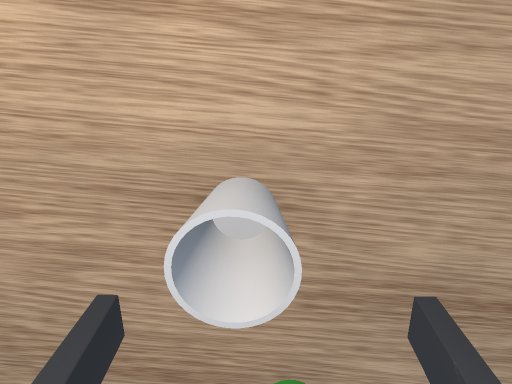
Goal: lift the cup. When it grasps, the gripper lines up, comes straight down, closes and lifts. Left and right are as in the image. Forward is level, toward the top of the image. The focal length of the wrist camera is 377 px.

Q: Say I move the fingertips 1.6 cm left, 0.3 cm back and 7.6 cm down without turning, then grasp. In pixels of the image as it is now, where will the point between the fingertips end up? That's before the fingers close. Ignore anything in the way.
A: [235, 226]

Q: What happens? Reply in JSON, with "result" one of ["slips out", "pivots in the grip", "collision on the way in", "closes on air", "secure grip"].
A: {"result": "secure grip"}

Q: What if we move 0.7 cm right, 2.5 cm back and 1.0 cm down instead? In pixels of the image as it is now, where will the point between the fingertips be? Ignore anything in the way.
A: [283, 353]

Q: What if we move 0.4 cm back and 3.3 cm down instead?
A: [264, 271]
